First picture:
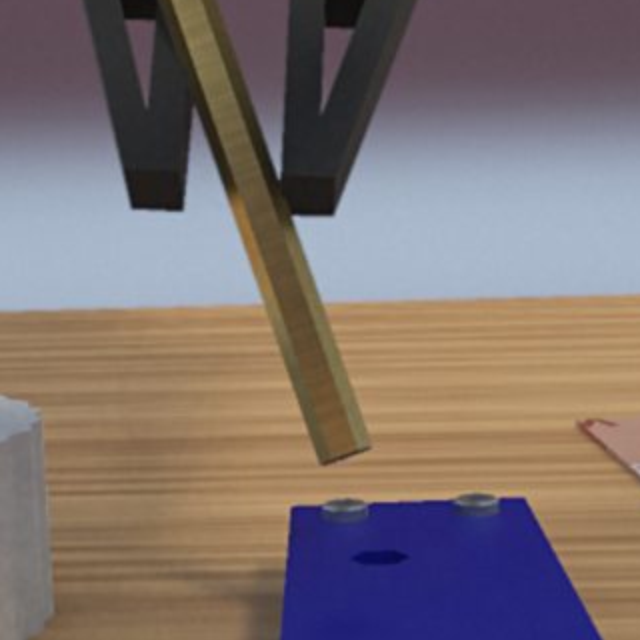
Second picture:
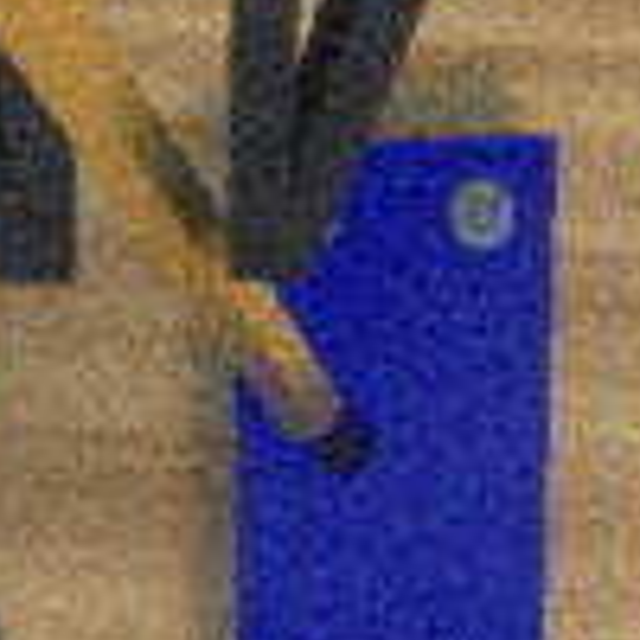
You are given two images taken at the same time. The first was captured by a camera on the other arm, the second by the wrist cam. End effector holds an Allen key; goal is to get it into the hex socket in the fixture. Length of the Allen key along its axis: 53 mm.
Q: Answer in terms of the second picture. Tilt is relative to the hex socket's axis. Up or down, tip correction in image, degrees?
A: Up 12°
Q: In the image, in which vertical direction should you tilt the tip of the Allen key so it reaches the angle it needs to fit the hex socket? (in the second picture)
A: Up
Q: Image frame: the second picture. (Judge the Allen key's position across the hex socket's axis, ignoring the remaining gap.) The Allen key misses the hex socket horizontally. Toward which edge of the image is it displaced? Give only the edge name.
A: left
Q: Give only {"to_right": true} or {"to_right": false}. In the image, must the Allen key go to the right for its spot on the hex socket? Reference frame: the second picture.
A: {"to_right": true}
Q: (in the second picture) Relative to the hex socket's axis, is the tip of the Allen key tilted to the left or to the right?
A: right
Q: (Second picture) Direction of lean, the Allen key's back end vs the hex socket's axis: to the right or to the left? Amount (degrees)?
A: left, 17 deg
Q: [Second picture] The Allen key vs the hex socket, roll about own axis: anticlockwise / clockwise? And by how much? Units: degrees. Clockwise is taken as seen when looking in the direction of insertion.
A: 0 deg
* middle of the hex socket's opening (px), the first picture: [379, 557]
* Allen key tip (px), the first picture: [347, 458]
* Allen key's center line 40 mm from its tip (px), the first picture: [202, 44]
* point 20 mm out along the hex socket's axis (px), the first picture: [372, 337]
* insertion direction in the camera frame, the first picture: [0.03, 0.99, 0.14]
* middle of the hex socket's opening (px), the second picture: [343, 442]
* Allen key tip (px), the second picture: [310, 410]
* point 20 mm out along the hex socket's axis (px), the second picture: [350, 382]
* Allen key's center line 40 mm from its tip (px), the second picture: [86, 82]
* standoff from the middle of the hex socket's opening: 9.1 mm
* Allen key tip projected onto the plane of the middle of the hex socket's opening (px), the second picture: [310, 435]
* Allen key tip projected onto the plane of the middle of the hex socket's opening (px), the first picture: [350, 557]
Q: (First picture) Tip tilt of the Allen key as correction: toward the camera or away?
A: As correction, the tip should be tilted 13° away from the camera.
